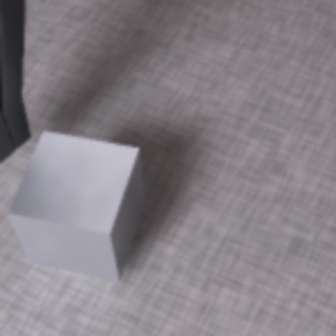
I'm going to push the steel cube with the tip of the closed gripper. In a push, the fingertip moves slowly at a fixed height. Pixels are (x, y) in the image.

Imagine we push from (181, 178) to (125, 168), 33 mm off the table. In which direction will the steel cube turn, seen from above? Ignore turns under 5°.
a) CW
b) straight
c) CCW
c
